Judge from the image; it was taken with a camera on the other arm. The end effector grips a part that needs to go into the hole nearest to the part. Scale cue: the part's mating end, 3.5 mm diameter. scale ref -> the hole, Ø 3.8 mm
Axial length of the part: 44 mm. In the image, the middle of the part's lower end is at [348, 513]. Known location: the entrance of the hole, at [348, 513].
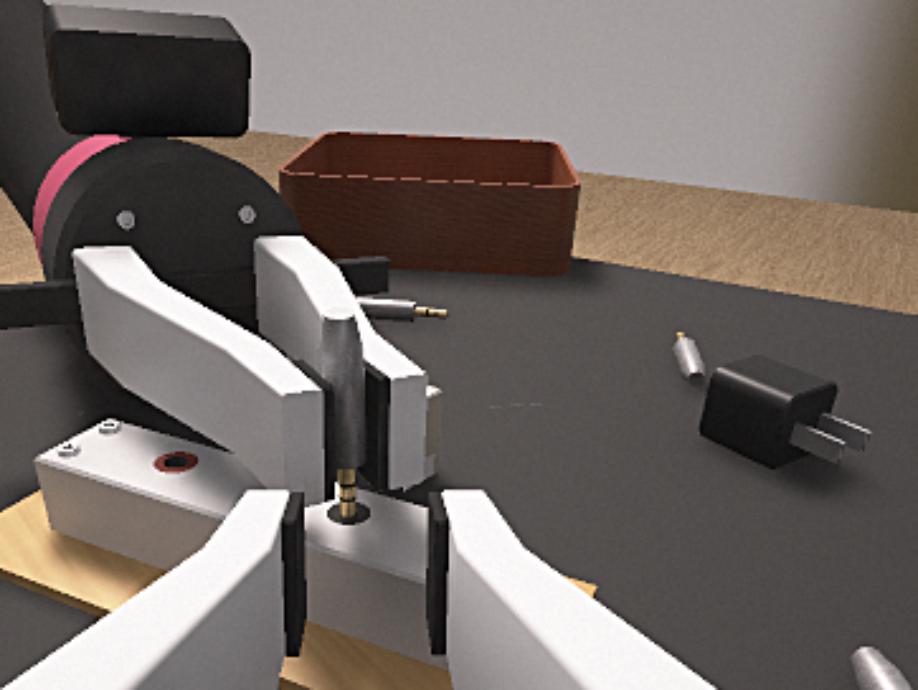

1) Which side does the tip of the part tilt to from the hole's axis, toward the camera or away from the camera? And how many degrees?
away, 5°
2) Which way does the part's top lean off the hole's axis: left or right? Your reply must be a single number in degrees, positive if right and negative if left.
-1
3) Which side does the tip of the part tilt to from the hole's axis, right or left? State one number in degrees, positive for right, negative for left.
1
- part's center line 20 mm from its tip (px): [344, 432]
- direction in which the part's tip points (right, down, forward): [-0.01, 0.79, 0.61]
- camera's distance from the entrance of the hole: 17.0 cm
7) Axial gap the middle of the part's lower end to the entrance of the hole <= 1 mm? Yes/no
yes
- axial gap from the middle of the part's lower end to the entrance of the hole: 0.0 cm
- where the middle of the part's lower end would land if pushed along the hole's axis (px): [348, 514]
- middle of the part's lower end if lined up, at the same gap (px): [348, 511]
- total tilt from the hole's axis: 6°
